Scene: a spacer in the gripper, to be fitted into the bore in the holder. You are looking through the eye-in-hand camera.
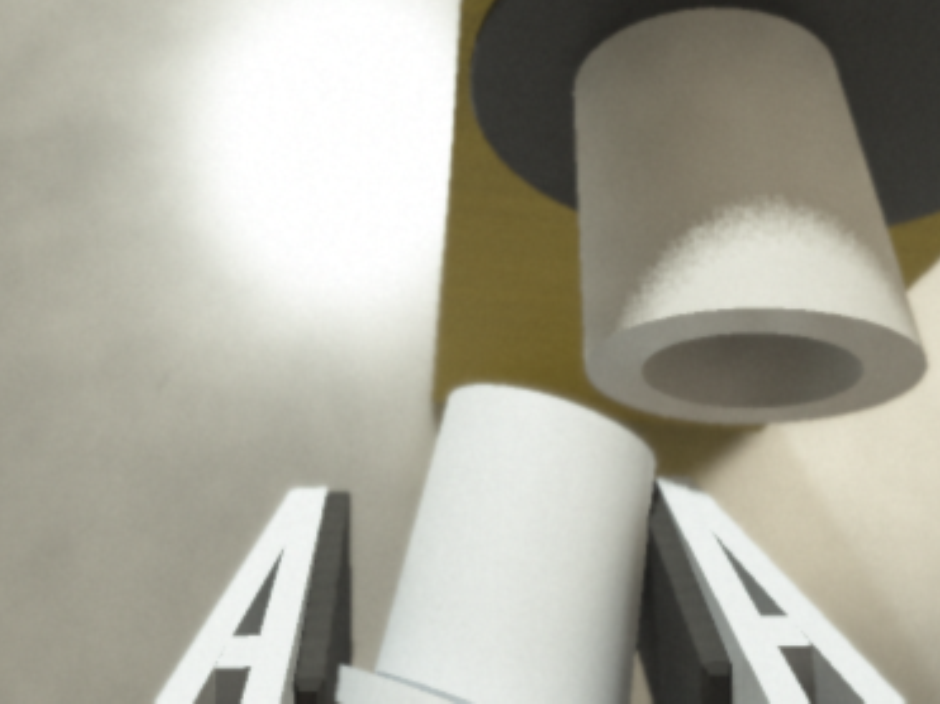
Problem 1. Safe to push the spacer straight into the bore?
No. Tilt the spacer's rear end 11.8° to the right and 2.9° further from the camera, pivoting on its leading end. Move the spacer 1.98 cm to the right and 0.52 cm further from the camera. Then guide it straight in.
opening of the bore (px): (749, 373)
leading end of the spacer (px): (548, 433)
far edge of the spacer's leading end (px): (558, 467)
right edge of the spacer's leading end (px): (654, 460)
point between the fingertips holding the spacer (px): (493, 565)
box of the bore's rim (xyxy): [641, 333, 863, 408]
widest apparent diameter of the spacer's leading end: 215 px
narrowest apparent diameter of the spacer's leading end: 66 px
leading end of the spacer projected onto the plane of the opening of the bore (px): (547, 353)
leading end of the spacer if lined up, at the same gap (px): (763, 455)
